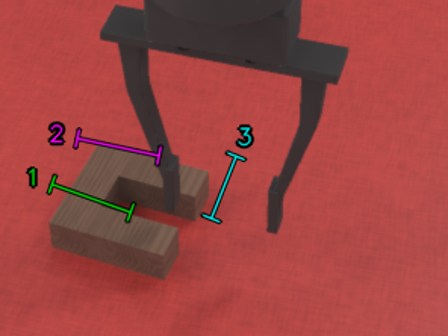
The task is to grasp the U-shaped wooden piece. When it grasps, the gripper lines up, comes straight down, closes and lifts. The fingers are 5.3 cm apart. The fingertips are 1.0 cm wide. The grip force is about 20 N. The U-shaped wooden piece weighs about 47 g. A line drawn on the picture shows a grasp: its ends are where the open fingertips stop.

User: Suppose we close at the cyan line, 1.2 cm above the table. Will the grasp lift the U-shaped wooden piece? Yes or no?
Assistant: No
